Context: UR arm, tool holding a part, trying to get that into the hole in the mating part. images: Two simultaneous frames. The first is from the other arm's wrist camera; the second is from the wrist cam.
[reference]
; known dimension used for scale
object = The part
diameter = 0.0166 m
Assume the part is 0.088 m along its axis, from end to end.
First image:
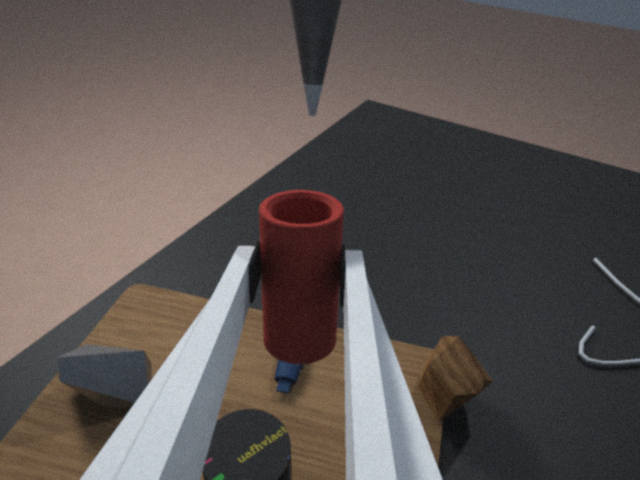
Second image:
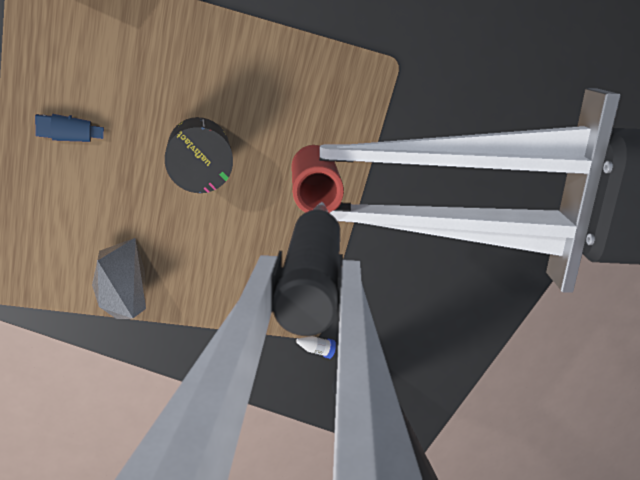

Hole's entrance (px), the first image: [301, 207]
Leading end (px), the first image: [312, 115]
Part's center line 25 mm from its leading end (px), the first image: [315, 8]
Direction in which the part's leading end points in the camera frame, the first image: [-0.03, 0.92, 0.40]
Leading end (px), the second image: [321, 204]
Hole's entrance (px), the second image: [318, 191]
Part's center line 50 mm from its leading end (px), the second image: [313, 252]
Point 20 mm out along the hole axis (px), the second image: [321, 205]
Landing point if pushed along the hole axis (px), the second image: [318, 186]
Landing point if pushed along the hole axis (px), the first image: [310, 207]
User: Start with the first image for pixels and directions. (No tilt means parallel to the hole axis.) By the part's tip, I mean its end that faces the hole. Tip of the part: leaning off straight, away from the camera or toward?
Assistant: Toward
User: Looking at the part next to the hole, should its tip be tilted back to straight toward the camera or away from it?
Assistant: Its tip should be tilted back away from the camera.
